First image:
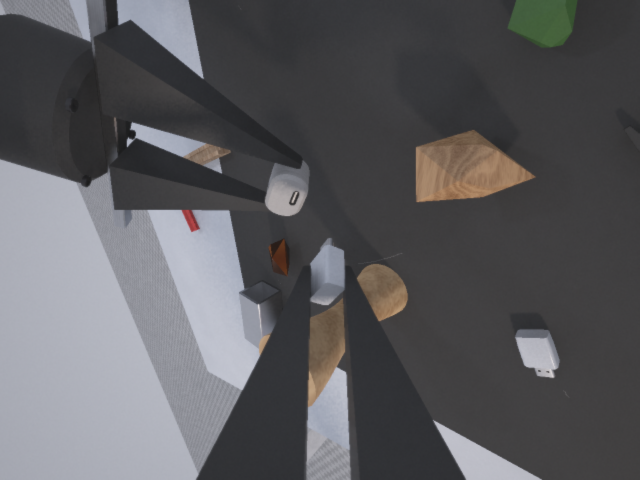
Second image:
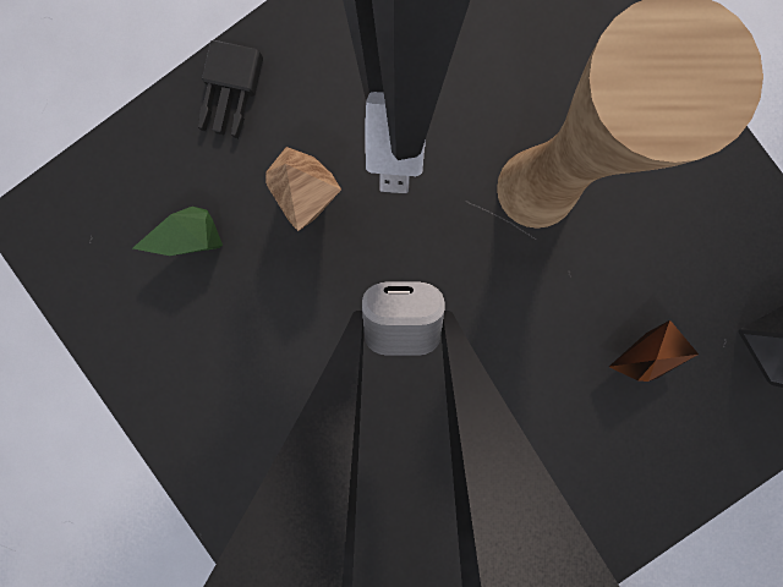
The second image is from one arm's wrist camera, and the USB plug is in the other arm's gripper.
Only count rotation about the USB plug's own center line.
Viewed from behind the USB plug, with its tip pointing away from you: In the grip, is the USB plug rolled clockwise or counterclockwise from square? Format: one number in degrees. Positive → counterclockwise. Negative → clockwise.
-26
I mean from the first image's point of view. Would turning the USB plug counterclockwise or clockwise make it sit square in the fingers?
Counterclockwise
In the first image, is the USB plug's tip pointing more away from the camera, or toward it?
Away
